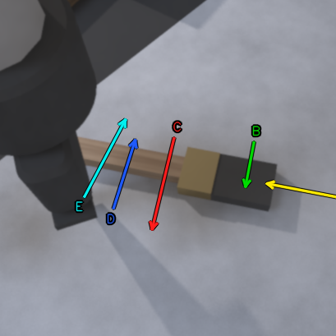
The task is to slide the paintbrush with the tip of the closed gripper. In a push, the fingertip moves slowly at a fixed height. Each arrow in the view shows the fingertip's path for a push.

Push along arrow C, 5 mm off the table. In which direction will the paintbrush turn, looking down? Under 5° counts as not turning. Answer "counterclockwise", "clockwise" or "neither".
counterclockwise
